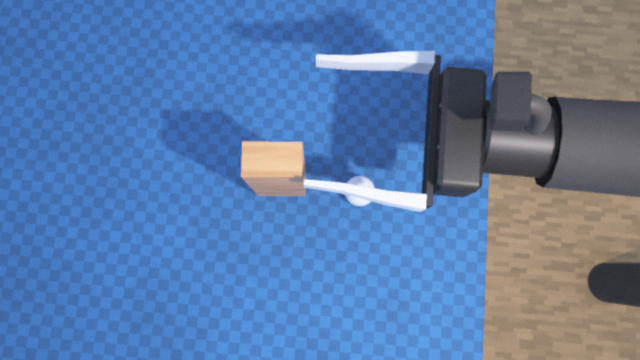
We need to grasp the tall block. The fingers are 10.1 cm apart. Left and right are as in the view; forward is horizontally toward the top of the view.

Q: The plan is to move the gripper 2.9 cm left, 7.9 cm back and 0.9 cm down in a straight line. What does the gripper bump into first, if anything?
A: The tall block
